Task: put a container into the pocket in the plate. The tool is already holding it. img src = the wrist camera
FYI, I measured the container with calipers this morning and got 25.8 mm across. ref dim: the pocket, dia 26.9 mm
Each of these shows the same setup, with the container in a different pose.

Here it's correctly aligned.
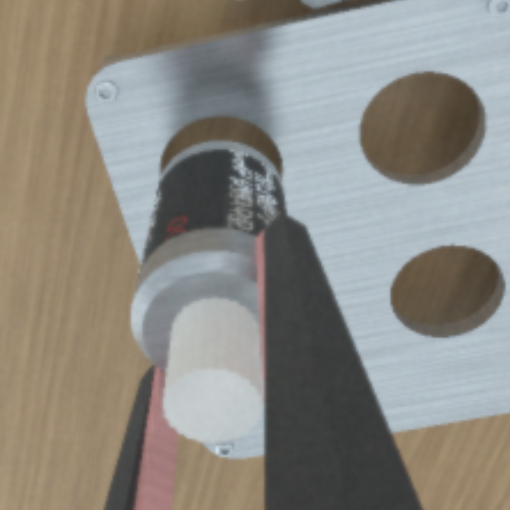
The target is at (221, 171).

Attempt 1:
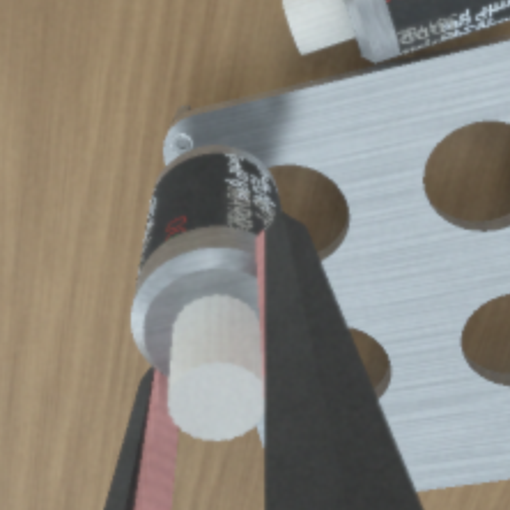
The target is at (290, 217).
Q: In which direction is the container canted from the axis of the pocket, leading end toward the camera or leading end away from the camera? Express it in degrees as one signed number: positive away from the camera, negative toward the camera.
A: 0

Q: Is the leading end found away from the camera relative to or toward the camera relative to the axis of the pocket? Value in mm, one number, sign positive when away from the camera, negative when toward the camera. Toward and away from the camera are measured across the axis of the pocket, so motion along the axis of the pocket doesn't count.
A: -10.7
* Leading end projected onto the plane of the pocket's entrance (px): (221, 168)

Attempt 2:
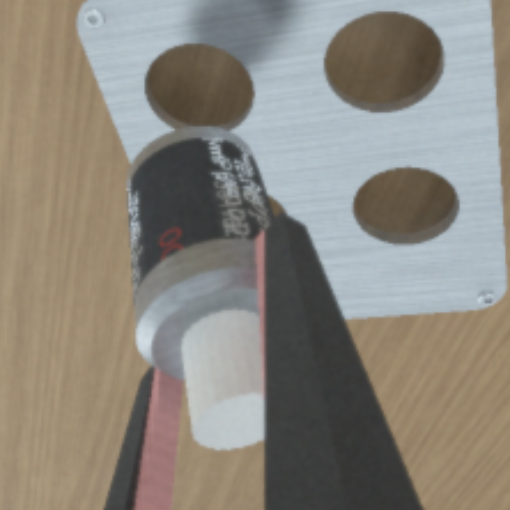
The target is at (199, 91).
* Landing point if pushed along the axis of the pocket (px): (210, 93)

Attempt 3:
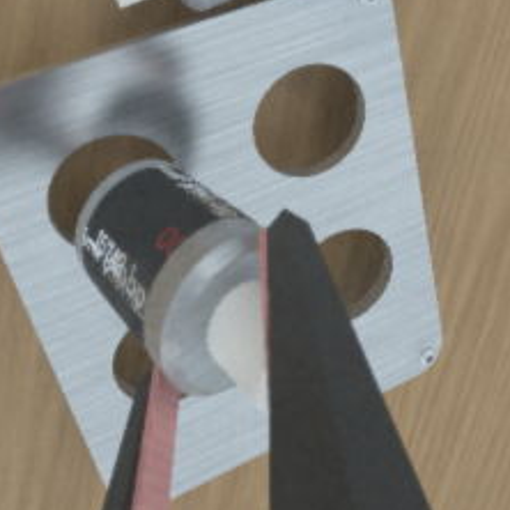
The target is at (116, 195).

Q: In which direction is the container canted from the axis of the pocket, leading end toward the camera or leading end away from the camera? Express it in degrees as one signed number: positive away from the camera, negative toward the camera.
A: 0

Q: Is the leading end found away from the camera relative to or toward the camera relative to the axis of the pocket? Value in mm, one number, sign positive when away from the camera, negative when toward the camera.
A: +3.1
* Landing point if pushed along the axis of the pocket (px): (130, 204)

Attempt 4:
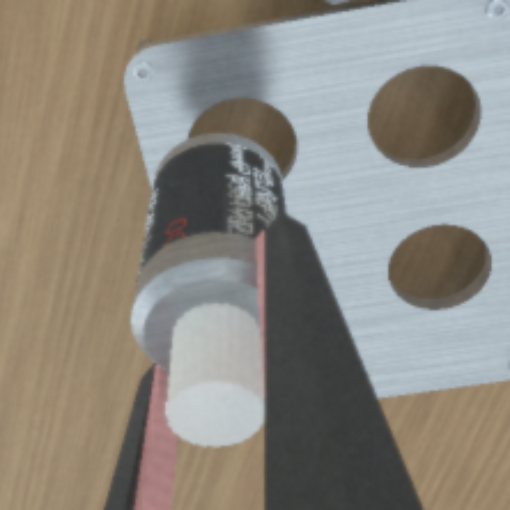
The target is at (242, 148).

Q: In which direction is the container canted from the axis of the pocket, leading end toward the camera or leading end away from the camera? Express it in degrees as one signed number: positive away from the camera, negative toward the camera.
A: -5

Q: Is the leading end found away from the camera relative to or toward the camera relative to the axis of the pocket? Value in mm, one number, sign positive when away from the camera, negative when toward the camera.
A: -5.0
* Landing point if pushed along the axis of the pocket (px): (221, 129)

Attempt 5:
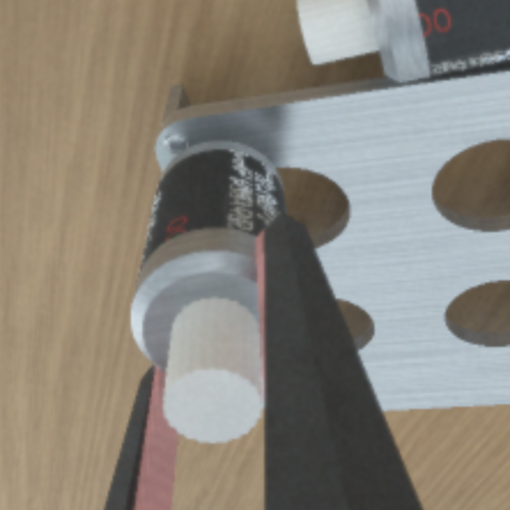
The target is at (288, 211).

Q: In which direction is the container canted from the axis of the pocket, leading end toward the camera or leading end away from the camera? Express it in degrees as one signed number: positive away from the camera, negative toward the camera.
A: +13

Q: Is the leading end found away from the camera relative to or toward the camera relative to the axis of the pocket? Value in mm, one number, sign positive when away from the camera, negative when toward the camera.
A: -9.8
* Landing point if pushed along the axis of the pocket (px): (222, 175)

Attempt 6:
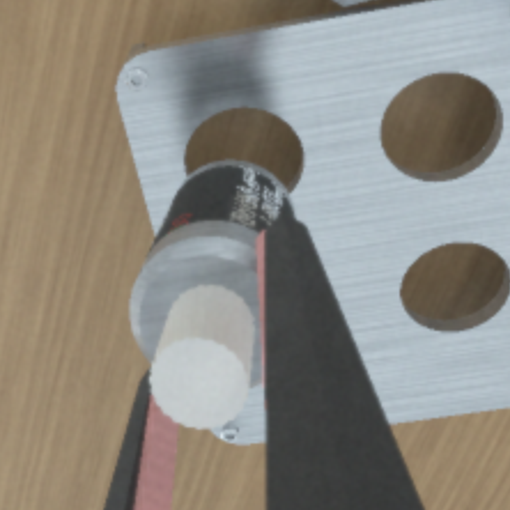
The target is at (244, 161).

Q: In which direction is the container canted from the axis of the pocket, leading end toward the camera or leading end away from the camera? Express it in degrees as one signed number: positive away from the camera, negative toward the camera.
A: +11

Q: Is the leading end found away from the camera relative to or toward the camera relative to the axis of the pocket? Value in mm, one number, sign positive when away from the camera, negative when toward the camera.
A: +5.7
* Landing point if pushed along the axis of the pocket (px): (233, 184)

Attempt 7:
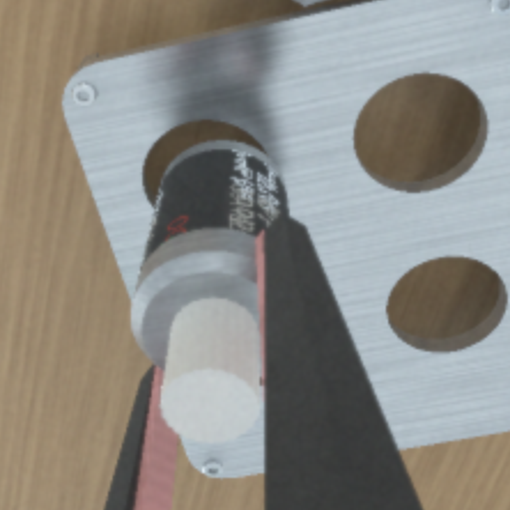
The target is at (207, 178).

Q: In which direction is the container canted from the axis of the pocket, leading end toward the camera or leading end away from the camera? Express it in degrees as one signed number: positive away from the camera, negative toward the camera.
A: 0

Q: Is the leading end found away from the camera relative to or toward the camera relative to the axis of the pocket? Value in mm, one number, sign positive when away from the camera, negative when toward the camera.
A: +2.3
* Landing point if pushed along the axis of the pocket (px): (223, 189)
